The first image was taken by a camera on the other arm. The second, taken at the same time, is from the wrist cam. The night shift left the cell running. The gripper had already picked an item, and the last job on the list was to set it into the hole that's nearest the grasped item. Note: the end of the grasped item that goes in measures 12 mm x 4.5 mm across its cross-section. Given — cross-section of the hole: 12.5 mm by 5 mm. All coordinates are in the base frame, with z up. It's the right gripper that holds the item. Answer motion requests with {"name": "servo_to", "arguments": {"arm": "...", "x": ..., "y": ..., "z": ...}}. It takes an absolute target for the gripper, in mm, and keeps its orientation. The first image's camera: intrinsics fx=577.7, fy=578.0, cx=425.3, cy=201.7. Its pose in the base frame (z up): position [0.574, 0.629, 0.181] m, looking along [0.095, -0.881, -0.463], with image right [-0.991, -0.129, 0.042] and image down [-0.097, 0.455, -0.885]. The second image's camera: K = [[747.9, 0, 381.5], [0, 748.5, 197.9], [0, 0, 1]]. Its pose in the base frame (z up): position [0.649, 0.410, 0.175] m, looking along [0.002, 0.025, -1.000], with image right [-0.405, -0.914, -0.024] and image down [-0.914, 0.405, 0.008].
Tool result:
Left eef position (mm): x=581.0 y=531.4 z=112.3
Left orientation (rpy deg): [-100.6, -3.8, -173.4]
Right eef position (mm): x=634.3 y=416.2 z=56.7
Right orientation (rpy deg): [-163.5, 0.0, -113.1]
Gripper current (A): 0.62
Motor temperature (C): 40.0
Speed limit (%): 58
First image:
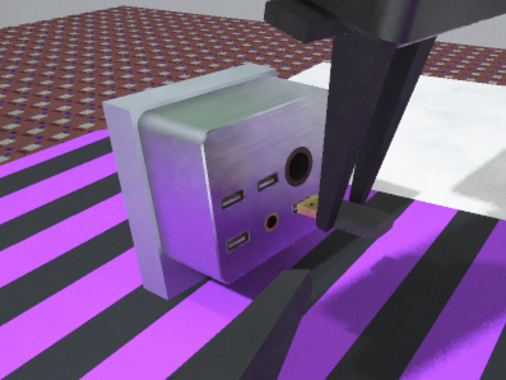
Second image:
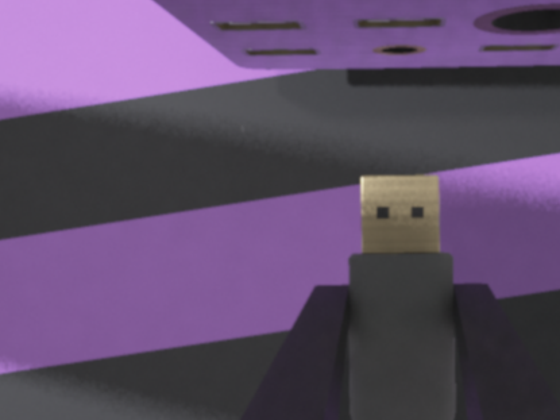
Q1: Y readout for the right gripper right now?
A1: 416.2
